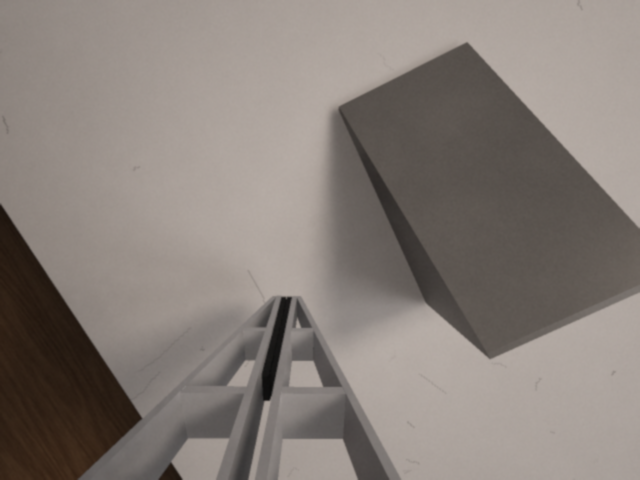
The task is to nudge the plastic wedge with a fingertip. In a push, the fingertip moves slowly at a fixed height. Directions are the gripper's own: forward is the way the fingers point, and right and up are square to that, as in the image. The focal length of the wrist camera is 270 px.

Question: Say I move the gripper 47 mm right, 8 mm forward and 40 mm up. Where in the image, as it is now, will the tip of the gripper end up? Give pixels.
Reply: [427, 189]

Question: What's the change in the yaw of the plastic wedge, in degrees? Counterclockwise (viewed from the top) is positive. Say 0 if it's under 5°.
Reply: -18
